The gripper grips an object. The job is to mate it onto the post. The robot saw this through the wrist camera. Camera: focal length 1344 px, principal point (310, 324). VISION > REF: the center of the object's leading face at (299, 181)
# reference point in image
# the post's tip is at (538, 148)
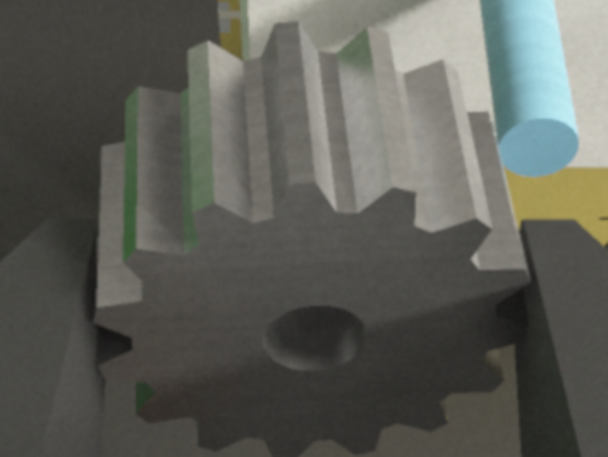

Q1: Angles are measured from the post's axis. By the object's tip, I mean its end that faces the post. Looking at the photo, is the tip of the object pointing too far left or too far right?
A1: It's pointing too far left.
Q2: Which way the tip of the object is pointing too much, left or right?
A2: It points too much to the left.
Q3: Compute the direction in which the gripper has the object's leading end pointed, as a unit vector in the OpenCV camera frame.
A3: [-0.07, -0.77, 0.63]
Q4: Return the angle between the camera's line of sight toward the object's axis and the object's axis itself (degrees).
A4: 45°
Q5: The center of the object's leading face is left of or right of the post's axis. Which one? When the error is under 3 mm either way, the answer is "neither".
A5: Left
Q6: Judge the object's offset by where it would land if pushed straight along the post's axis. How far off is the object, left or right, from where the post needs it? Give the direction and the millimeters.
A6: 22.1 mm left
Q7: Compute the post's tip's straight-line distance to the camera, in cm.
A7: 12.6 cm
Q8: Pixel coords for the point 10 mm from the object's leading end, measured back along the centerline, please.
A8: (307, 261)
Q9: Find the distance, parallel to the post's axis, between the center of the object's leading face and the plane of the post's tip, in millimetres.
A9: 1.5 mm
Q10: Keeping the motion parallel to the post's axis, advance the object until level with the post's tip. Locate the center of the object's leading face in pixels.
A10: (299, 169)
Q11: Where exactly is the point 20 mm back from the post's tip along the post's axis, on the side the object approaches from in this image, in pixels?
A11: (564, 316)
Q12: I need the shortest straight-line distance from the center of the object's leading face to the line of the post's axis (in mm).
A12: 22.1 mm
